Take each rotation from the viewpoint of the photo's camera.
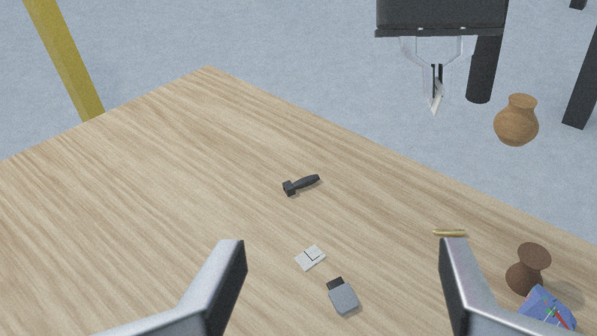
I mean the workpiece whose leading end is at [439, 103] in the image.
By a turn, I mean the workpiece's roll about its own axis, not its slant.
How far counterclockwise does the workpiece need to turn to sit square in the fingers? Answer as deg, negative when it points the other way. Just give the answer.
14
